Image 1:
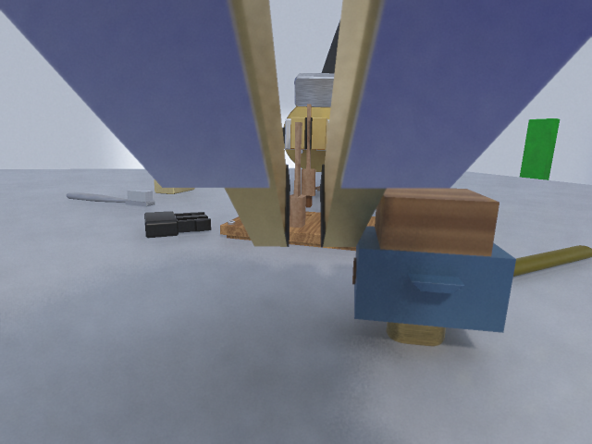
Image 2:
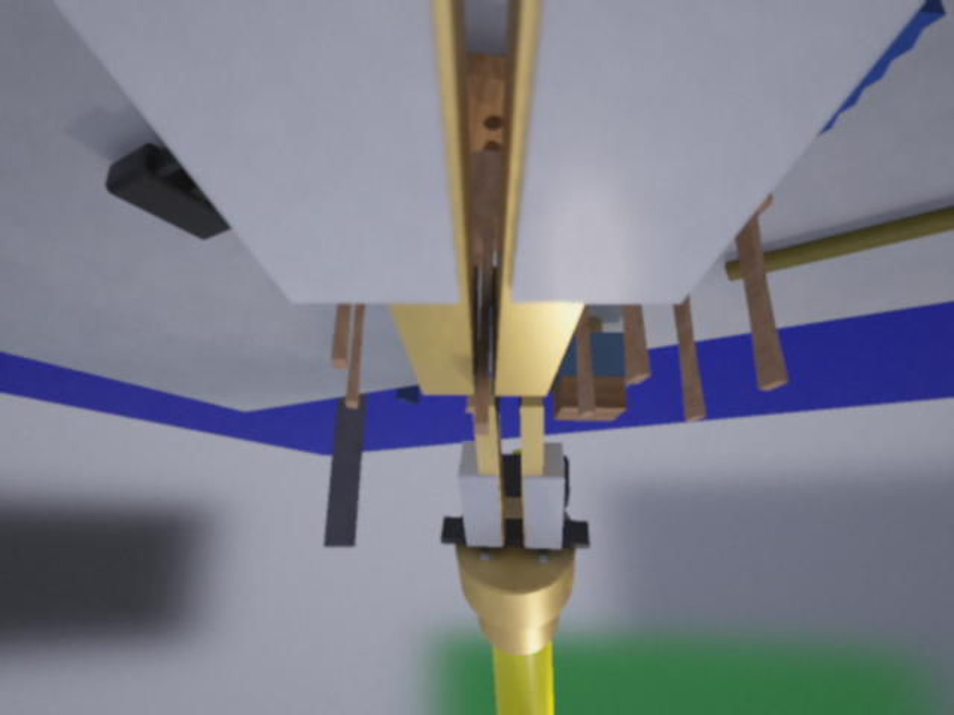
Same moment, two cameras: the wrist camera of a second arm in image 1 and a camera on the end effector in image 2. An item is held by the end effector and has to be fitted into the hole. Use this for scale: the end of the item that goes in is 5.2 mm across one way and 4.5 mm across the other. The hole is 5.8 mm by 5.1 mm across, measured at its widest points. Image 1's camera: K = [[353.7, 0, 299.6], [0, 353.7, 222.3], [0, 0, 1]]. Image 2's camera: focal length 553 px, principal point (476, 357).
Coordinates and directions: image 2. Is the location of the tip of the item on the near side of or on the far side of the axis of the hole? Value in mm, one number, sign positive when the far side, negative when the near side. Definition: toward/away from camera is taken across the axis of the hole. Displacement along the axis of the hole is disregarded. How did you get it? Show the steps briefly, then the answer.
Image 2: tip at (492, 144), hole at (493, 123)
Image 1: tip at (308, 207), hole at (308, 215)
Let g be the gap along the axis, d the offset away from image 2's camera, and s the offset to the right in image 2
s ≈ -0.4 mm
In image 2 it looks 4.8 mm out along the axis: 0.74 g + 0.67 d = 4.8
In image 1 it looks 5.6 mm out along the axis: 0.98 g - 0.2 d - 0.01 s = 5.6
Solving: g = 5.9 mm, d = 0.7 mm
Final answer: 0.7
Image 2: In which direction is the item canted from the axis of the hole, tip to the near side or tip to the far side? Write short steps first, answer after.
Tip at (492, 144)
50 mm back along its center line: (485, 320)
If it were straight, that would be at (492, 333)
The difference has a component of 11.0 px to the near side
At about 1.78 px/mm, that's 11.0 / 1.78 = 6.2 mm
Its rear end leans asin(6.2 / 50) = 7° that way, so its tip points to the far side
Final answer: far side
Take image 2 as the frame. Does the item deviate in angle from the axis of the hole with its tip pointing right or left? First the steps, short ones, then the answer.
Tip at (492, 144)
50 mm back along its center line: (485, 320)
If it were straight, that would be at (492, 333)
The difference has a component of 6.4 px left
At about 4.73 px/mm, that's 6.4 / 4.73 = 1.4 mm
Its rear end leans asin(1.4 / 50) = 2° that way, so its tip points right
Final answer: right
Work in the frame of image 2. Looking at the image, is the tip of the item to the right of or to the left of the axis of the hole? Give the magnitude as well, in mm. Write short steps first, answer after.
Tip at (492, 144), hole at (493, 123)
Gap along the axis ≈ 5.8 mm
Pushed straight in, it lands at (491, 125)
Its miss has a component of 1.5 px left
Scale that way ≈ 4.02 px/mm
Offset = 1.5 / 4.02 = 0.4 mm
Final answer: 0.4 mm left
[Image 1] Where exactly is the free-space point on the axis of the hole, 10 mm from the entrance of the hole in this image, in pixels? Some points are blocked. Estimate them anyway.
(308, 201)
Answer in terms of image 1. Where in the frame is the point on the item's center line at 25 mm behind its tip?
(308, 173)
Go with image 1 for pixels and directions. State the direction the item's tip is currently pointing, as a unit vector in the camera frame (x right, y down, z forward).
[-0.01, 0.99, 0.10]
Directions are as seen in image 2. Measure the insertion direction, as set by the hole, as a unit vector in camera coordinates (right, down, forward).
[0.01, -0.95, 0.32]
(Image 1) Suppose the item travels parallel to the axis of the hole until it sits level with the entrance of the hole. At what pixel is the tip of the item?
(307, 215)
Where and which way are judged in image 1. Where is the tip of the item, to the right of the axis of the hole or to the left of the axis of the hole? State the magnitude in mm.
0.4 mm left
